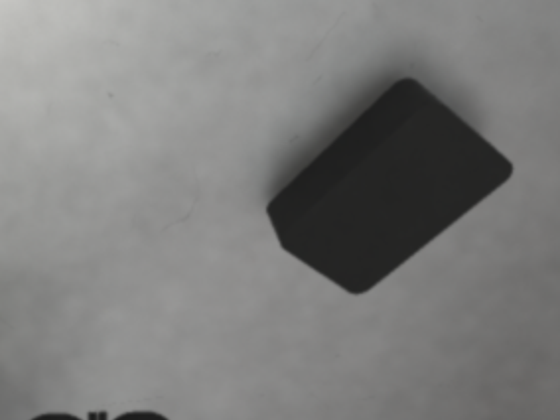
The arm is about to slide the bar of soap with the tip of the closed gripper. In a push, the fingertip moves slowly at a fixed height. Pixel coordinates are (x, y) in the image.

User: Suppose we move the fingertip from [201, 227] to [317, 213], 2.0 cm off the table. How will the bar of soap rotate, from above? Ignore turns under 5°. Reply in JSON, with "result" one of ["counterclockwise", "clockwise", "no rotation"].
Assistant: {"result": "counterclockwise"}
